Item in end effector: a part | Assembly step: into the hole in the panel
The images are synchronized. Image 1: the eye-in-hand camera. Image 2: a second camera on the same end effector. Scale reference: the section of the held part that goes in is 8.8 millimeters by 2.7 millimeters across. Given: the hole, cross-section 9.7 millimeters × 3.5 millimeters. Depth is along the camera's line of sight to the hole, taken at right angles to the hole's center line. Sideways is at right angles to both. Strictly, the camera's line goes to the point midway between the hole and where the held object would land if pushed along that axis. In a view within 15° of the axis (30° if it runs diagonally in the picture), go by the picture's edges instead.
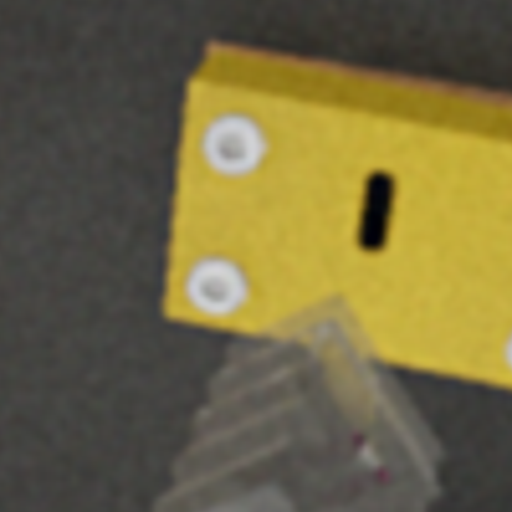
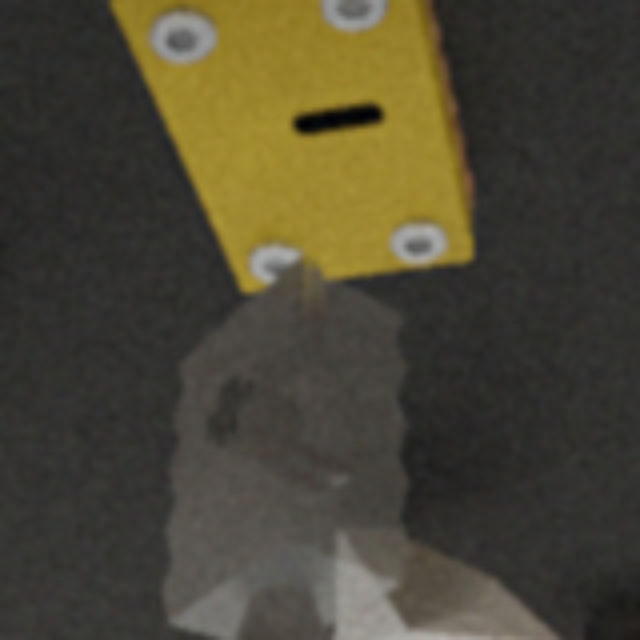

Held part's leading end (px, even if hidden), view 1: [350, 355]
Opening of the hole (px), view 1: [376, 212]
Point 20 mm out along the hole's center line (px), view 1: [342, 302]
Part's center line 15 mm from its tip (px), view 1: [322, 442]
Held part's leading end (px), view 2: [289, 276]
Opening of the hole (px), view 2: [338, 119]
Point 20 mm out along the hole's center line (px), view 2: [337, 252]
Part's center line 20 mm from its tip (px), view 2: [284, 442]
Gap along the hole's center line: 20.8 mm
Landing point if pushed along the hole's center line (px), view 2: [294, 137]
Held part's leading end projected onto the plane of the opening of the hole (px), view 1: [383, 257]
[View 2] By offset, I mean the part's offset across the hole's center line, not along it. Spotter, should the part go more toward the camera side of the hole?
Yes
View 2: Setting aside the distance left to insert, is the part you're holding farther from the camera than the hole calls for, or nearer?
Farther
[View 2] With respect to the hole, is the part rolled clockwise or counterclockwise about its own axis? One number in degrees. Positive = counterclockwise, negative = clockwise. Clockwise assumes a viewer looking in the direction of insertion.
39
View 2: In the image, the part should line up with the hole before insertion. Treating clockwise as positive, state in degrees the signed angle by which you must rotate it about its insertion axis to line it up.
+39°
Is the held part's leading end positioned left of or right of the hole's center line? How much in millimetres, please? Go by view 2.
Left, 4.4 mm
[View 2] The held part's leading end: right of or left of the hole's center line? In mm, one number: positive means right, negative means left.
-4.4
